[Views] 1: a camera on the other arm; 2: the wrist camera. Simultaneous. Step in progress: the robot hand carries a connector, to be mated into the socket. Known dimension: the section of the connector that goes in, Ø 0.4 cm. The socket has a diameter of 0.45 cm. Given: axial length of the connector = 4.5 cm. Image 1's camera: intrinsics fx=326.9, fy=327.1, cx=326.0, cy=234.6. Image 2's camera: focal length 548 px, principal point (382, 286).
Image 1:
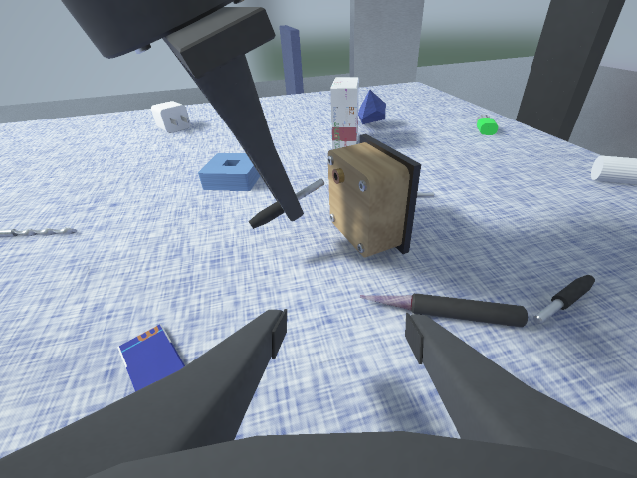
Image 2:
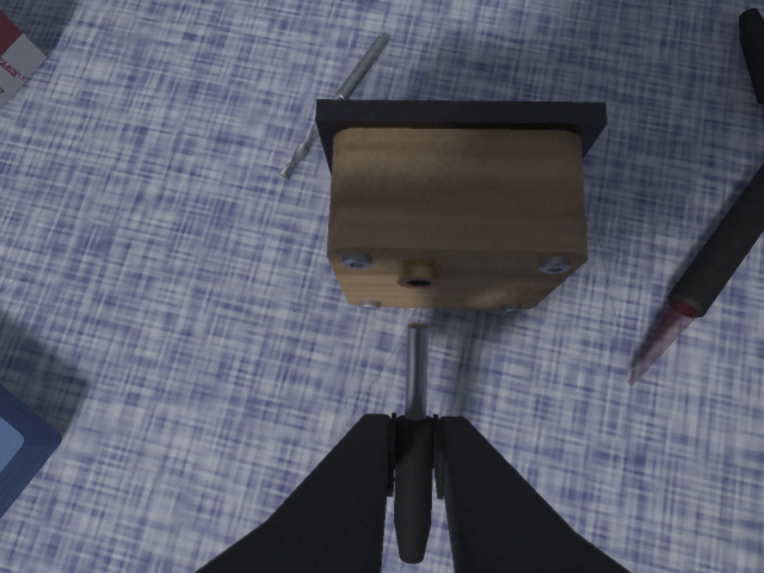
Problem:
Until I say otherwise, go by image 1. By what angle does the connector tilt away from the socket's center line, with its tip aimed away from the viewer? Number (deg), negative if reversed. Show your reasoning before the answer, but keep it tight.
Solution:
If it were straight, the connector would be seen about 69° from end-on
It's seen about 79° from end-on
Its tail end leans 79 - 69 = 10° away from the viewer, so its tip points toward the viewer
Answer: -10
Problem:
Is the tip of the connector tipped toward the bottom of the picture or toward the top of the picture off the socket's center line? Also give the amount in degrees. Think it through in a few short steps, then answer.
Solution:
Tip at (323, 181)
30 mm back along its center line: (275, 210)
If it were straight, that would be at (269, 194)
The difference has a component of 16.7 px toward the bottom of the picture
At about 1.97 px/mm, that's 16.7 / 1.97 = 8.5 mm
Its tail end leans asin(8.5 / 30) = 16° that way, so its tip points toward the top of the picture
Answer: up, 16°
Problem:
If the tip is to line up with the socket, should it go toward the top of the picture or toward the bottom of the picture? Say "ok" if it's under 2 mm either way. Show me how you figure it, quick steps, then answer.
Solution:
Tip at (323, 181), socket at (335, 176)
Gap along the axis ≈ 7.5 mm
Pushed straight in, it lands at (335, 178)
Its miss has a component of 1.2 px toward the bottom of the picture
Scale that way ≈ 1.88 px/mm
Offset = 1.2 / 1.88 = 0.6 mm
Answer: ok
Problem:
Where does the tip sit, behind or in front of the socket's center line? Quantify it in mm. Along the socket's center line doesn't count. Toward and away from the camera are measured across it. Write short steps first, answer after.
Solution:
Image 1: tip at (323, 181), socket at (335, 176)
Image 2: tip at (417, 323), socket at (419, 282)
Let g be the gap along the axis, d the offset away from image 1's camera, and s the offset downward in image 1
s ≈ 0.6 mm
In image 1 it looks 7.0 mm out along the axis: 0.92 g + 0.4 d = 7.0
In image 2 it looks -0.1 mm across the axis (right is positive): -0.89 d + 0.46 s = -0.1
Solving: g = 7.4 mm, d = 0.4 mm
Answer: behind, 0.4 mm
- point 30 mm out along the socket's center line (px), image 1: (283, 190)
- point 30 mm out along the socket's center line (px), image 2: (415, 452)
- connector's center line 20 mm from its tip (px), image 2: (415, 430)
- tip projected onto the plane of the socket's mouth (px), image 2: (418, 283)
